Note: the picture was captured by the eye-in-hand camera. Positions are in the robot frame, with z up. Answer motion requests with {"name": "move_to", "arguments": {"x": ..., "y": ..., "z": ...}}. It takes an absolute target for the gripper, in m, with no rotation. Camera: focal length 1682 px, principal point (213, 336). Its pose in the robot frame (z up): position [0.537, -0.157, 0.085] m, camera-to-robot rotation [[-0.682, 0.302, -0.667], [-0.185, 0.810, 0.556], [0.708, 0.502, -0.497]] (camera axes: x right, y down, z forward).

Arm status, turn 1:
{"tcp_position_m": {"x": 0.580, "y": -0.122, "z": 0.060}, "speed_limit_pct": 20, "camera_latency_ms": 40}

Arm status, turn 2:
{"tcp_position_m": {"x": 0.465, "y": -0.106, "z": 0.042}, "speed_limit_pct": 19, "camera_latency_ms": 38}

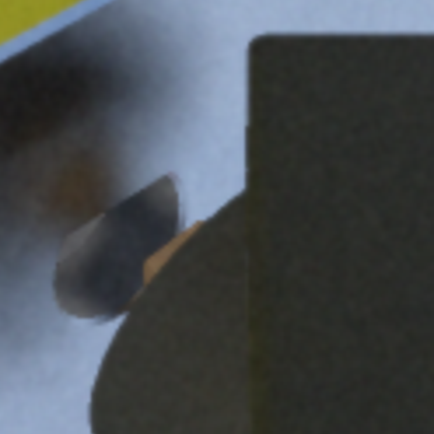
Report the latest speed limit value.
19%

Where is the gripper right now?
{"x": 0.465, "y": -0.106, "z": 0.042}

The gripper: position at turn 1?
{"x": 0.580, "y": -0.122, "z": 0.060}
